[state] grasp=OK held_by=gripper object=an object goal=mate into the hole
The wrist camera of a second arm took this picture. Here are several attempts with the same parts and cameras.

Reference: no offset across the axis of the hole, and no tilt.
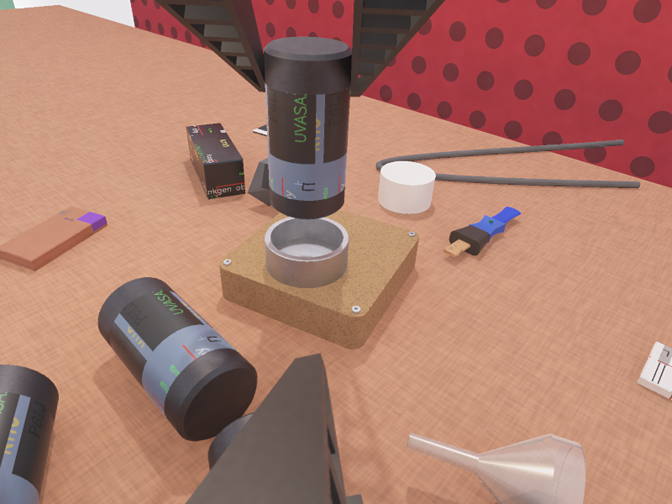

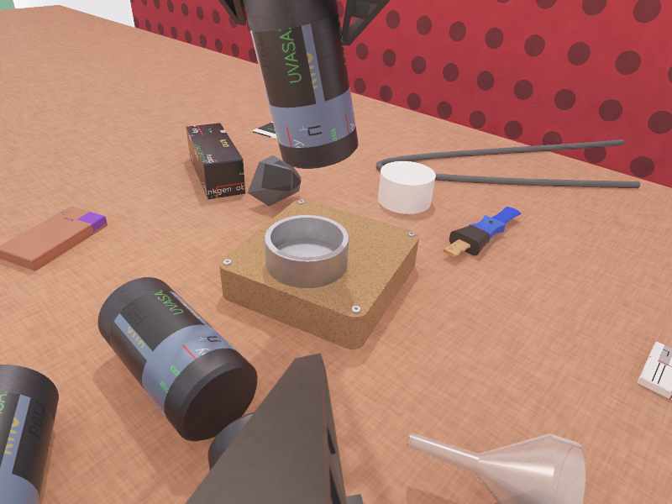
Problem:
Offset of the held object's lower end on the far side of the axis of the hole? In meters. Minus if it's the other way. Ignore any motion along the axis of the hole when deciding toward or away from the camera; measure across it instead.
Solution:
0.0039

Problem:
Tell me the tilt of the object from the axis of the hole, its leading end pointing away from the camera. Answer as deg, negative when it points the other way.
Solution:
-1.0

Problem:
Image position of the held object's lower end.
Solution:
[320, 153]

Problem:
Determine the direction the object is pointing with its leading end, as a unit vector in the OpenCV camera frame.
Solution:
[0.17, 0.82, 0.55]

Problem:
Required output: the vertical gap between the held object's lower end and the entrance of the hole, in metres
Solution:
0.0483

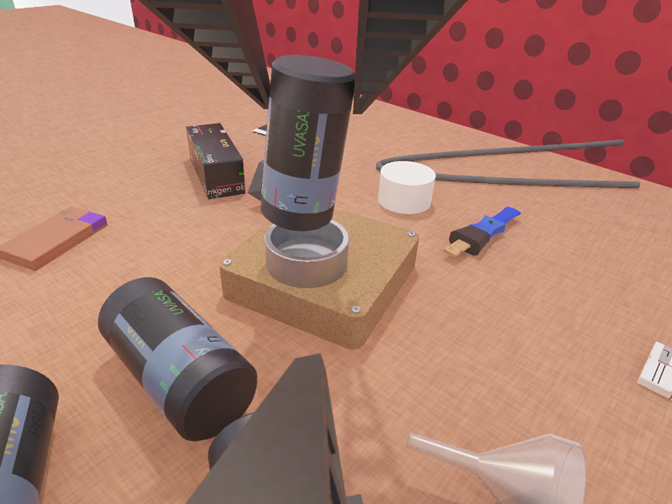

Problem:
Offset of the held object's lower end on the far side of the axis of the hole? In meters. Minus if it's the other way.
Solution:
0.0031

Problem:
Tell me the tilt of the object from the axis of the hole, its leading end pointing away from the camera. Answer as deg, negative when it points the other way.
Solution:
-0.8

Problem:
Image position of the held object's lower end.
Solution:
[296, 214]

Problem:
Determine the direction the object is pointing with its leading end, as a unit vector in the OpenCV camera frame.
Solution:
[-0.15, 0.83, 0.54]

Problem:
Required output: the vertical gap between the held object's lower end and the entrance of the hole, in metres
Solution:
0.0125

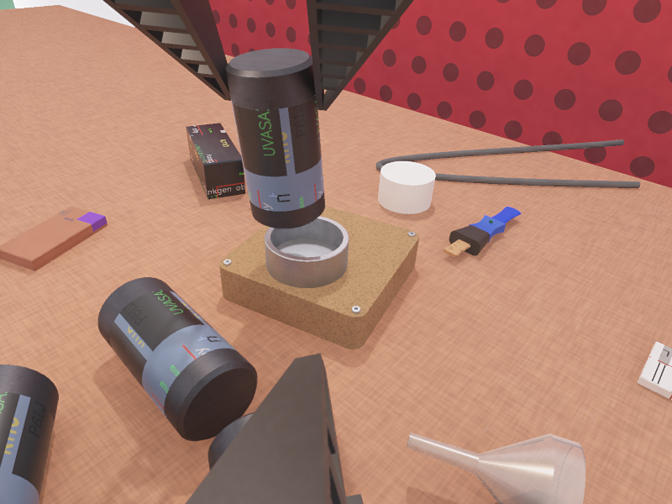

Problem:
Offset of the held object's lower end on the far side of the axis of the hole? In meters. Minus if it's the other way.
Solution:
0.0006

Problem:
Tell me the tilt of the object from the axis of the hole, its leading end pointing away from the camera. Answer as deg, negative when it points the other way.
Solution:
1.5

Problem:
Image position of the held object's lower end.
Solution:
[289, 210]

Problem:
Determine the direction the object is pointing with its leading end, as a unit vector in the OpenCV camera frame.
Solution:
[0.06, 0.80, 0.59]

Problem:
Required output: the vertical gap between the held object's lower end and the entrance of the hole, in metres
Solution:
0.0161

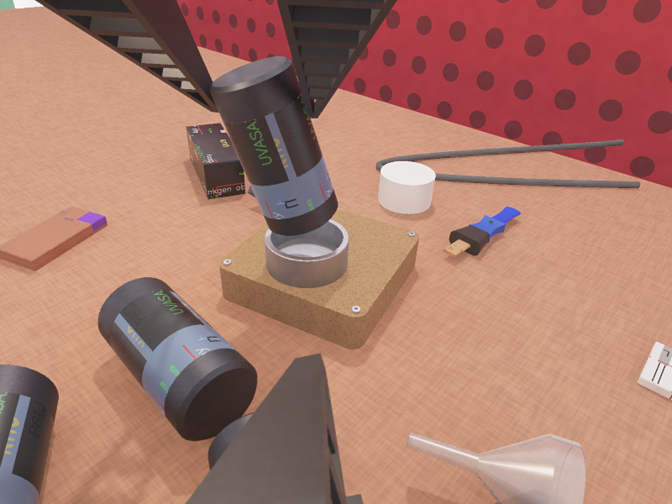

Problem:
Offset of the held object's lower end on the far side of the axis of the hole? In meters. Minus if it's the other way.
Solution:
-0.0022

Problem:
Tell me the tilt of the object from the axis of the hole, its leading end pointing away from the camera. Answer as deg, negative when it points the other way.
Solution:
-1.1

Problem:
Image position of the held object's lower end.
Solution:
[304, 216]

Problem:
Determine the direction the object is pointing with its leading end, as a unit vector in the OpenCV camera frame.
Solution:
[0.28, 0.79, 0.54]

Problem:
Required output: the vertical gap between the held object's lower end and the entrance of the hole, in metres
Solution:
0.0141

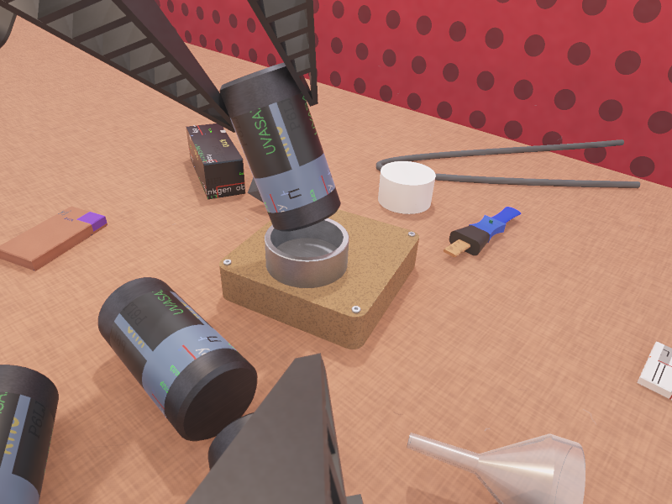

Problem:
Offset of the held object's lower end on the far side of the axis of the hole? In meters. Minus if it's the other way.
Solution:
0.0037

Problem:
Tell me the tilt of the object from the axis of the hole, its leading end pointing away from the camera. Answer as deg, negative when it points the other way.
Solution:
-15.0

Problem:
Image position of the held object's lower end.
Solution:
[308, 217]

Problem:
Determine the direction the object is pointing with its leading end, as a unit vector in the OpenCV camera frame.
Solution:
[0.32, 0.89, 0.33]

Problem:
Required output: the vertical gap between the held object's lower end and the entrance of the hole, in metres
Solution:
0.0099

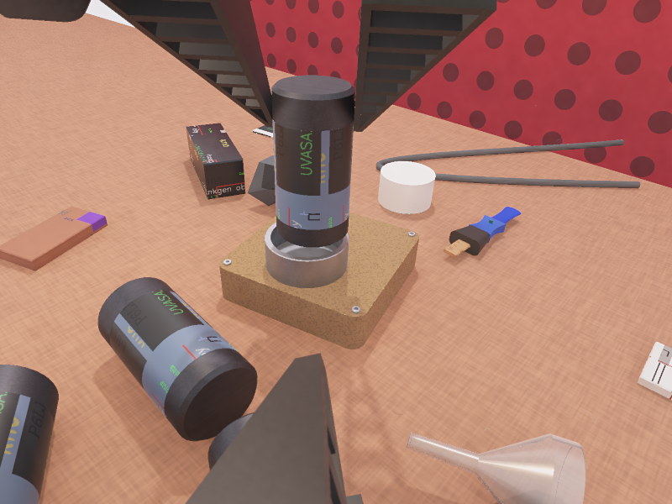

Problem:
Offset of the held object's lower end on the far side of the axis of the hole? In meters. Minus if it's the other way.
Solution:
0.0000

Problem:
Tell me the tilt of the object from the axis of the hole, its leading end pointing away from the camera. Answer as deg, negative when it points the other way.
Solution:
-2.1

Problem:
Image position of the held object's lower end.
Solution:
[312, 230]

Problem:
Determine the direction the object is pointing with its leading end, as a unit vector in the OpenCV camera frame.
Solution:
[-0.03, 0.84, 0.54]

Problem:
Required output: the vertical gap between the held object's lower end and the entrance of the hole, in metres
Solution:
0.0038

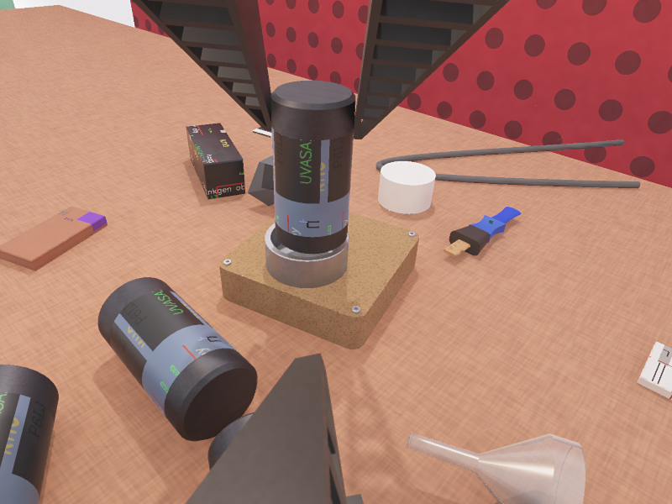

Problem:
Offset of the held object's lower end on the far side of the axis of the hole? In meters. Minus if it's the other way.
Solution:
-0.0024

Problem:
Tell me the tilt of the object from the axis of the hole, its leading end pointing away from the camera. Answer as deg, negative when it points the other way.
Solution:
0.0

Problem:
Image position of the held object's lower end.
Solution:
[311, 235]

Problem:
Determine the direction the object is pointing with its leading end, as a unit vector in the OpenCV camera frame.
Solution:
[-0.03, 0.82, 0.57]

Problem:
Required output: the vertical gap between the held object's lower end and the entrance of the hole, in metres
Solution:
0.0020
